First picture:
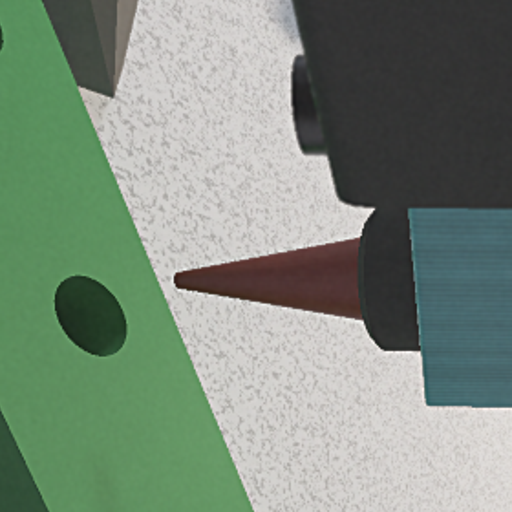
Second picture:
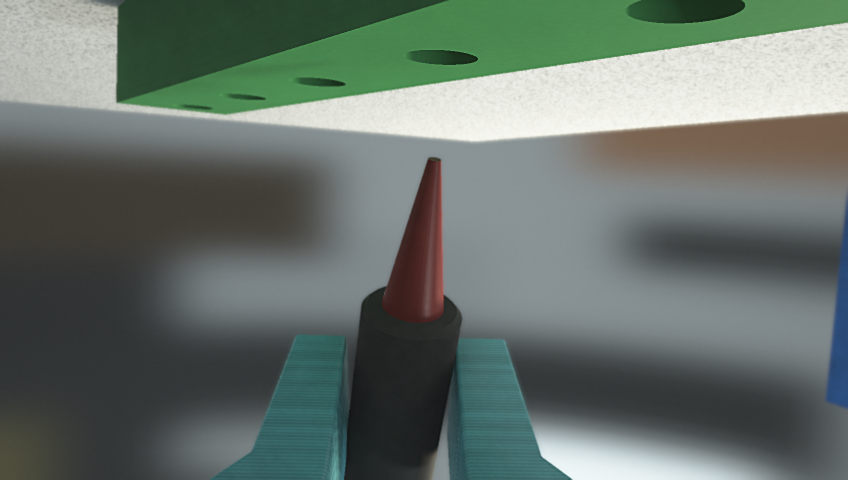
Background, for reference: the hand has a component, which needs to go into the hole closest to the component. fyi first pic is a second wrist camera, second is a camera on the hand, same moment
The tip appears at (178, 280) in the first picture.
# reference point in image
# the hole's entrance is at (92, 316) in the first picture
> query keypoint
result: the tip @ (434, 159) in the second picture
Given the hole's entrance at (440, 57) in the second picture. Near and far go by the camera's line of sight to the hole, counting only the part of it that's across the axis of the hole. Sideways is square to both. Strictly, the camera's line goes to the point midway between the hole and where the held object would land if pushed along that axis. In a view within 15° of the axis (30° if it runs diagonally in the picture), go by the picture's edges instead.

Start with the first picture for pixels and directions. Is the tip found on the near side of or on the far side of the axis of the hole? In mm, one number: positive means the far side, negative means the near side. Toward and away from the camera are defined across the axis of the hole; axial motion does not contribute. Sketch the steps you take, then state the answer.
The first picture: tip at (178, 280), hole at (92, 316)
The second picture: tip at (434, 159), hole at (440, 57)
Let g be the gap along the axis, d the offset away from the first picture's camera, and s the offset downward in the first picture
s ≈ 0.0 mm
In the first picture it looks 10.1 mm out along the axis: 0.72 g + 0.69 d = 10.1
In the second picture it looks -0.1 mm across the axis (right is positive): 0.87 d - 0.49 s = -0.1
Solving: g = 14.1 mm, d = -0.1 mm
Answer: -0.1
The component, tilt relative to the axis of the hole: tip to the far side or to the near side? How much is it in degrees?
5° to the near side
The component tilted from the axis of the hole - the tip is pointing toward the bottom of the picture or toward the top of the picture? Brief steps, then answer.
Tip at (178, 280)
20 mm back along its center line: (342, 279)
If it were straight, that would be at (320, 221)
The difference has a component of 62.7 px toward the bottom of the picture
At about 9.46 px/mm, that's 62.7 / 9.46 = 6.6 mm
Its tail end leans asin(6.6 / 20) = 19° that way, so its tip points toward the top of the picture
Answer: up
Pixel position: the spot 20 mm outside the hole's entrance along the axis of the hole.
(218, 263)
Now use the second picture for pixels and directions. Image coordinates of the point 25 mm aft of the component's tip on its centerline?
(411, 311)
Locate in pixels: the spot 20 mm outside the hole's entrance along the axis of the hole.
(432, 201)
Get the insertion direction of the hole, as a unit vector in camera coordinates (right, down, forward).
[0.05, -1.00, -0.08]
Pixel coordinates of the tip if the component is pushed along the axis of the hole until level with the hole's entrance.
(440, 57)
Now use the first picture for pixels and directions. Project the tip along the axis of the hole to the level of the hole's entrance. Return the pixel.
(92, 316)
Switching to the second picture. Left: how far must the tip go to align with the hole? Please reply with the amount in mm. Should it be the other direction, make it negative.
-0.1
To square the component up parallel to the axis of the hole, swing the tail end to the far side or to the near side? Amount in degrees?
19° to the near side
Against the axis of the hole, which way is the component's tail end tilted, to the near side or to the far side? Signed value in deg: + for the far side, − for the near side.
19
